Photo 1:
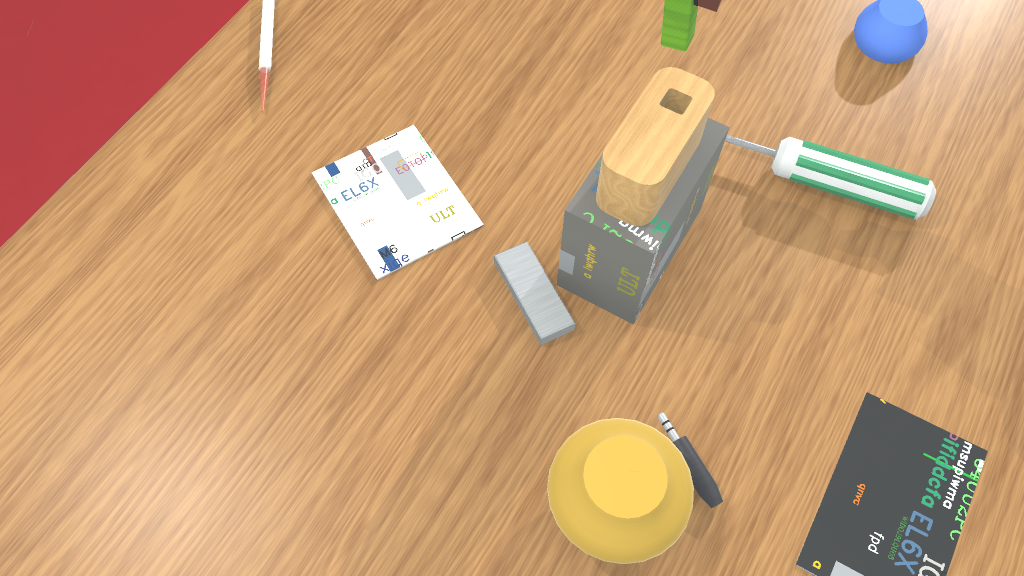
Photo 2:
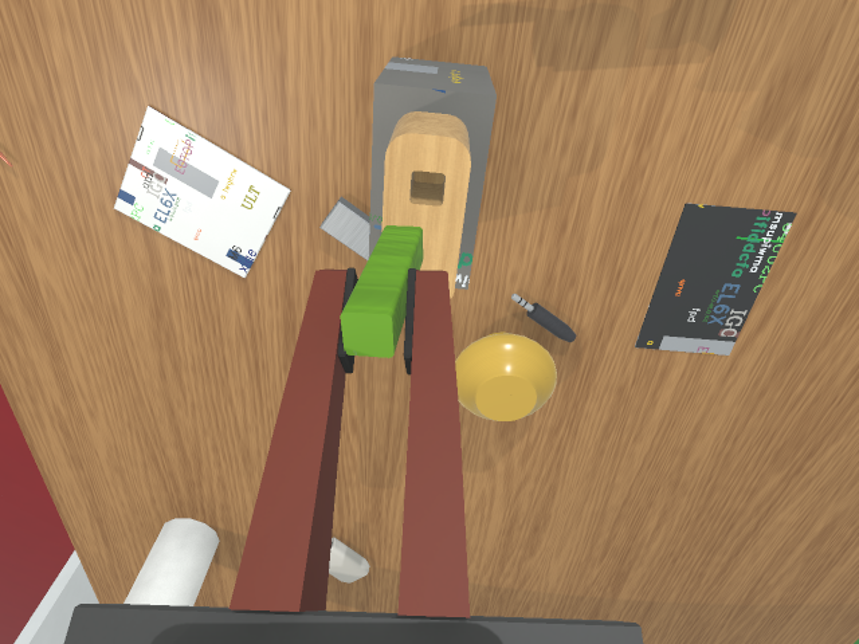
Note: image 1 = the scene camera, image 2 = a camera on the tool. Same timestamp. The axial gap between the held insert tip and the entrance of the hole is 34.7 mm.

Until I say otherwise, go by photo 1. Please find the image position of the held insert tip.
(677, 39)

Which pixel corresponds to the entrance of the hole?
(676, 101)

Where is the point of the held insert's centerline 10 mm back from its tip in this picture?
(679, 18)

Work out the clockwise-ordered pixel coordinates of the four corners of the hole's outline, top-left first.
(669, 87), (693, 97), (682, 115), (658, 104)

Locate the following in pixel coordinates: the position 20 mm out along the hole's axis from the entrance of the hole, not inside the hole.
(684, 66)

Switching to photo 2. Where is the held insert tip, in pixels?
(403, 244)

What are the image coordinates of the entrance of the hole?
(427, 188)

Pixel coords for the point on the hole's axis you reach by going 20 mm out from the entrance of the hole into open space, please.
(424, 213)

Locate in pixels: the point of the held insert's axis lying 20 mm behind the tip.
(389, 280)

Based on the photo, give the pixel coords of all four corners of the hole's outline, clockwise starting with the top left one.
(411, 170), (446, 173), (442, 206), (409, 203)

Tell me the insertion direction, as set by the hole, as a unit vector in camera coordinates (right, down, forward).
[0.04, -0.55, 0.83]

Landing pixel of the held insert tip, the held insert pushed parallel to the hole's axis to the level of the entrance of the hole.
(412, 196)

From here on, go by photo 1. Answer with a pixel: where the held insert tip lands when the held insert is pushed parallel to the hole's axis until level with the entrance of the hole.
(662, 101)

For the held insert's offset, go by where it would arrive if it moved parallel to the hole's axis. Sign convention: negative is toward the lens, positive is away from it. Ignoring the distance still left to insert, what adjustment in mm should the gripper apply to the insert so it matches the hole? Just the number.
2

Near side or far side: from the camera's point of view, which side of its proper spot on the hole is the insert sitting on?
Near side

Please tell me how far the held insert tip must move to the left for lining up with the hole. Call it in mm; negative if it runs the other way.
-5

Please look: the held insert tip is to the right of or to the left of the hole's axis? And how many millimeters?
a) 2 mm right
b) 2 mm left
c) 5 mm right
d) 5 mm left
d

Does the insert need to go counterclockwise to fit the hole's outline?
No

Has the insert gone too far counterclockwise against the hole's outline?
Yes

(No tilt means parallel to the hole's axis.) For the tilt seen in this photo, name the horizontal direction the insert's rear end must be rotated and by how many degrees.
Right, 5°

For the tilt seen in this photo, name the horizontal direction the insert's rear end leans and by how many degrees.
Left, 5°

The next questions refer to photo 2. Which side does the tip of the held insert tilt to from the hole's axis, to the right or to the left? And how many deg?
5° right

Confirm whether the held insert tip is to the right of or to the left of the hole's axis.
left
